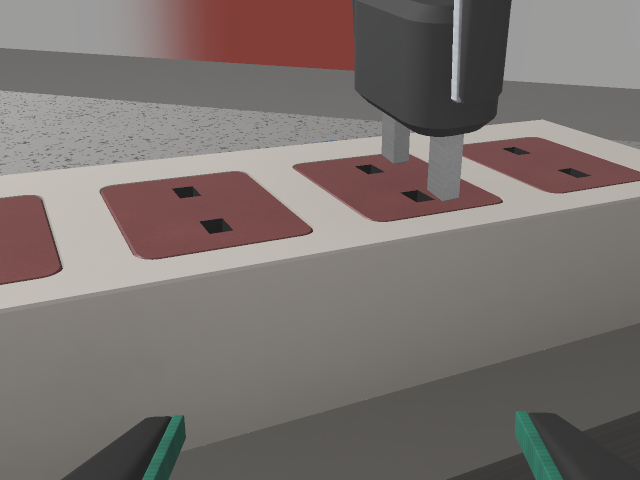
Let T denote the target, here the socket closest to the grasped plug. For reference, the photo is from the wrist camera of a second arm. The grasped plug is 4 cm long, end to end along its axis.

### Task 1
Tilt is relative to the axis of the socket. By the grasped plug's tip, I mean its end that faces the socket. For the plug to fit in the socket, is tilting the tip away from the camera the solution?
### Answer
No
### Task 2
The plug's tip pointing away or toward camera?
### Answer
away
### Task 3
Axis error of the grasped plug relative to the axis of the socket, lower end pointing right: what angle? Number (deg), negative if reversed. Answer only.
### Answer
2
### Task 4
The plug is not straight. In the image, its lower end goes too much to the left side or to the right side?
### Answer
right
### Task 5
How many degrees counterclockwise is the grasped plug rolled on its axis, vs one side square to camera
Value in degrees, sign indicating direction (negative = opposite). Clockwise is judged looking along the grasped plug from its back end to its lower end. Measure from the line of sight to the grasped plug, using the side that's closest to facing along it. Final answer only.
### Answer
30
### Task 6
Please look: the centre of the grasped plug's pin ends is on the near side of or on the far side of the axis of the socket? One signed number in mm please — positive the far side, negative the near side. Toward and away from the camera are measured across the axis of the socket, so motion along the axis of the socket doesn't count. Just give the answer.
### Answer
-8.3
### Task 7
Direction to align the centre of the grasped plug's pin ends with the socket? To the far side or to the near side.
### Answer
Far side
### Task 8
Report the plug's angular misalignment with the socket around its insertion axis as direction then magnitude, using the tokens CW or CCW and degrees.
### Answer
CW 4
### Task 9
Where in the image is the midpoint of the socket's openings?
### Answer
[392, 181]
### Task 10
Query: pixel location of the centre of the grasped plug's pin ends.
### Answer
[417, 176]
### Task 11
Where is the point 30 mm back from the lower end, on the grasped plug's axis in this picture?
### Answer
[423, 41]
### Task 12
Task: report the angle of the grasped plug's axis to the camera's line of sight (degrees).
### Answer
66°
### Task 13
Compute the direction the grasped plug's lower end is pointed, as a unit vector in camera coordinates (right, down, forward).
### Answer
[0.03, 0.87, 0.49]
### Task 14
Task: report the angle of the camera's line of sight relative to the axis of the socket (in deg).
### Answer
72°
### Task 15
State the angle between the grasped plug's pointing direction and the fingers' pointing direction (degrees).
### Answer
4°
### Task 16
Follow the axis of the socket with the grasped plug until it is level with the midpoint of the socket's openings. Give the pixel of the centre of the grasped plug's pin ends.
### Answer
[415, 194]
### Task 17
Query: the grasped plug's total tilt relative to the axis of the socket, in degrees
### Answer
7°
